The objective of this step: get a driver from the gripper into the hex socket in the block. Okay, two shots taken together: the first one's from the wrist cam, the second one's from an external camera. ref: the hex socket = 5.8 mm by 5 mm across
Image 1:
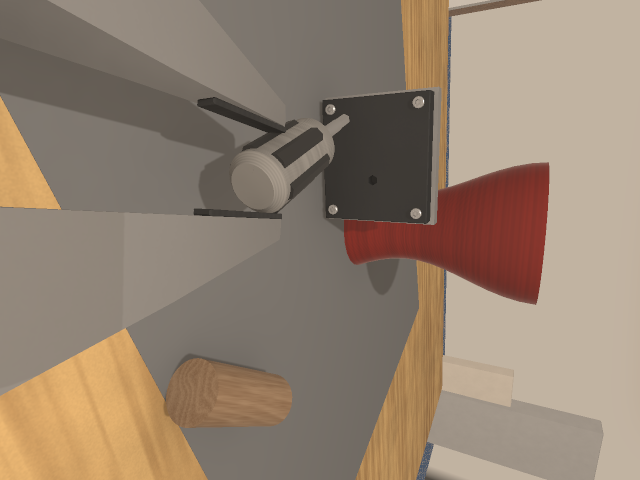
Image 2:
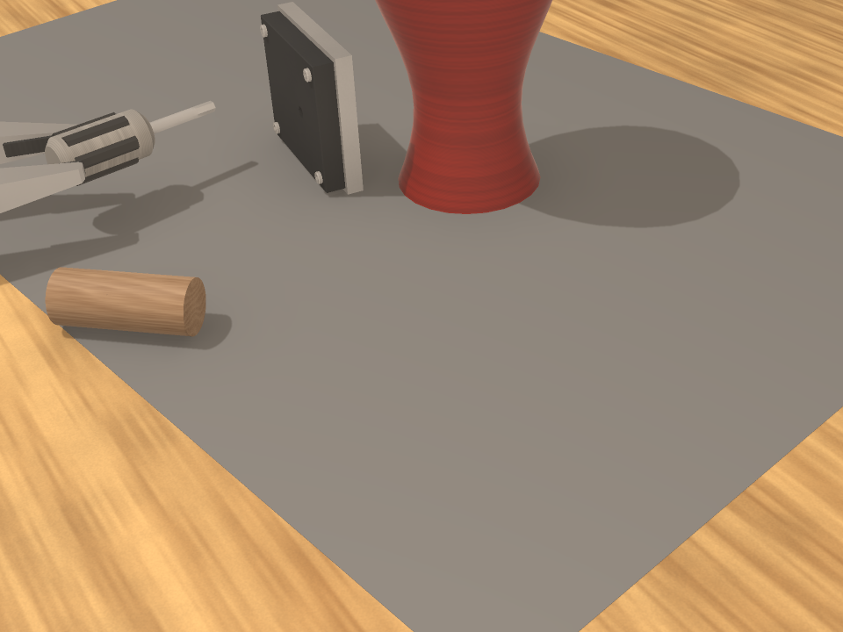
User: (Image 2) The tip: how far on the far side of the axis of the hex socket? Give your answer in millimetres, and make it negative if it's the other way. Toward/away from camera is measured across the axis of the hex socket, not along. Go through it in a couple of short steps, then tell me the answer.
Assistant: Image 2: tip at (213, 105), hex socket at (300, 112)
Image 1: tip at (344, 119), hex socket at (372, 180)
Let g be the gap along the axis, d the offset away from image 2's camera, and s the offset downward in image 2
s ≈ -11.6 mm
In image 2 it looks 38.3 mm out along the axis: 0.96 g + 0.27 d = 38.3
In image 1 it looks -30.9 mm across the axis (down is positive): -0.98 d + 0.19 s = -30.9
Solving: g = 31.7 mm, d = 29.3 mm
So: 29.3
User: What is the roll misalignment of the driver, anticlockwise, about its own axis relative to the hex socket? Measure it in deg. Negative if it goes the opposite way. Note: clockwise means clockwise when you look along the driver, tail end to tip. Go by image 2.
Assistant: 1
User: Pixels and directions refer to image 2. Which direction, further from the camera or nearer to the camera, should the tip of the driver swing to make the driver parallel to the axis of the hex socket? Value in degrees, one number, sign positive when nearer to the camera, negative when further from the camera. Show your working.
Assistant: If it were straight, the driver would be seen about 78° from end-on
It's seen about 62° from end-on
Its tail end leans 78 - 62 = 16° nearer to the camera, so its tip points further from the camera
So: 16
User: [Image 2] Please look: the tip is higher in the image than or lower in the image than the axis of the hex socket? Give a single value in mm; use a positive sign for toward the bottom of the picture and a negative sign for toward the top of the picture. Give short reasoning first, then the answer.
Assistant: Tip at (213, 105), hex socket at (300, 112)
Gap along the axis ≈ 31.5 mm
Pushed straight in, it lands at (278, 90)
Its miss has a component of 26.1 px toward the top of the picture
Scale that way ≈ 2.24 px/mm
Offset = 26.1 / 2.24 = 11.7 mm
So: -11.7
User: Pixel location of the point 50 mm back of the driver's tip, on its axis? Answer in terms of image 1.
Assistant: (296, 155)
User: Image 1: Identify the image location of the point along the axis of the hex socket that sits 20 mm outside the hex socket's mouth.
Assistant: (359, 183)
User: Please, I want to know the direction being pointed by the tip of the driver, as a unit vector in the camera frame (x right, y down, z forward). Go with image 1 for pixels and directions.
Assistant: [0.42, -0.50, 0.76]
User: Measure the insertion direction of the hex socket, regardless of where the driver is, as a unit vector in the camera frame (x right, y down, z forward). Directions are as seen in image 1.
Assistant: [0.46, -0.22, 0.86]
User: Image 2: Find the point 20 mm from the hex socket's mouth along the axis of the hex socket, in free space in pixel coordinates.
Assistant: (258, 122)
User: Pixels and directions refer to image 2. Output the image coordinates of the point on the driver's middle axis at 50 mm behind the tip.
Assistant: (116, 141)
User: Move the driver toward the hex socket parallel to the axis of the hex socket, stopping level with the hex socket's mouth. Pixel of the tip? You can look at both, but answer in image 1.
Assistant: (368, 121)
